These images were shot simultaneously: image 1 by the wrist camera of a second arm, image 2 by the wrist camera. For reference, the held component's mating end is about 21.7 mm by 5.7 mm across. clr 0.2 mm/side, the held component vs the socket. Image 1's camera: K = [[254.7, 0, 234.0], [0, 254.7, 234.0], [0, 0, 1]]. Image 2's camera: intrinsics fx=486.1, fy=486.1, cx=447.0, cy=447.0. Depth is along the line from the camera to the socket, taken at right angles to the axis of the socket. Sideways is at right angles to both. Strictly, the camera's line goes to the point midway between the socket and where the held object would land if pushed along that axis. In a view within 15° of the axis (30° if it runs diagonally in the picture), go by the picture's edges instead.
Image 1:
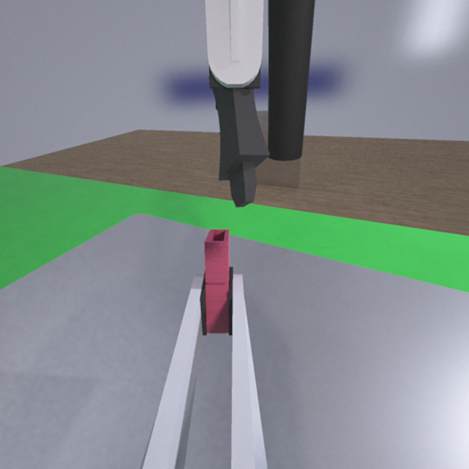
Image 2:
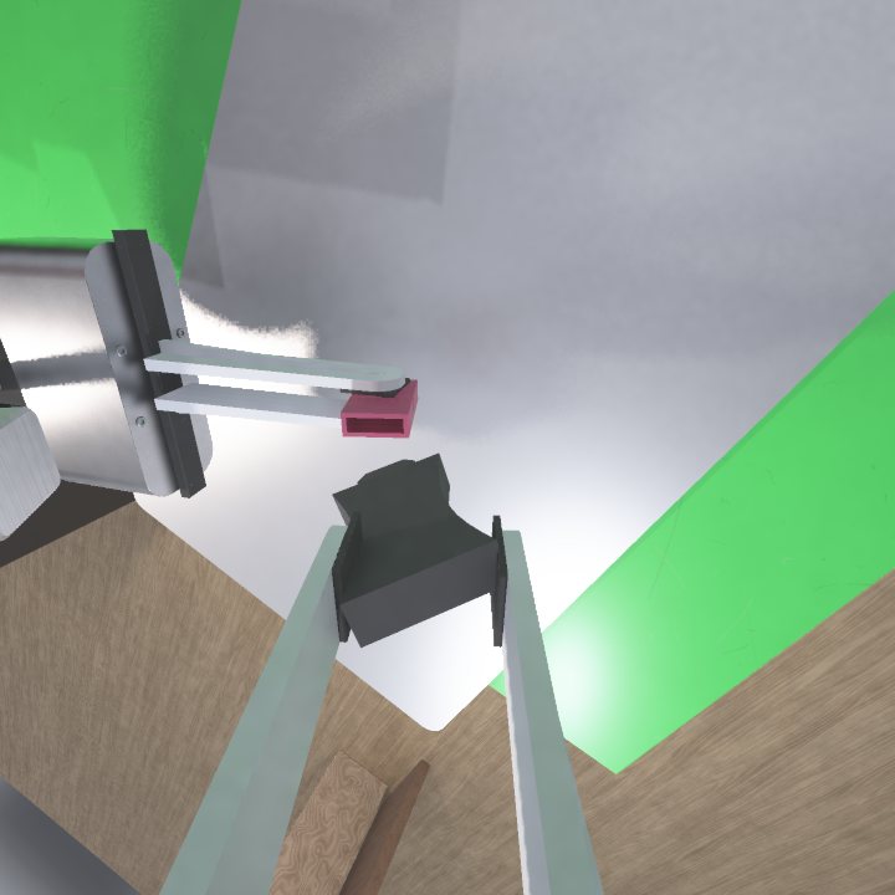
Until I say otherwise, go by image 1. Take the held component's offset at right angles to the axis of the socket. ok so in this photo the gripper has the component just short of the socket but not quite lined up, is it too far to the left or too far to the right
too far to the right
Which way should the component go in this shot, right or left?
It should go left.
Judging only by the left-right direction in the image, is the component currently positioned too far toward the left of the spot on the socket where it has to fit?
No
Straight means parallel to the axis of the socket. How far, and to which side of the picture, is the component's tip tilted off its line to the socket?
5° to the right
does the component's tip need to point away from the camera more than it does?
yes
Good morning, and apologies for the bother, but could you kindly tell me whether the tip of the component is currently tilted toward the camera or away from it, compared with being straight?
Toward
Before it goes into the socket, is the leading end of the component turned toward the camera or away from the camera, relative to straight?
toward
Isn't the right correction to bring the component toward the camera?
Yes
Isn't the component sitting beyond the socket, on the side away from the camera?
Yes
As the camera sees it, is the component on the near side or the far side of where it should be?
the far side
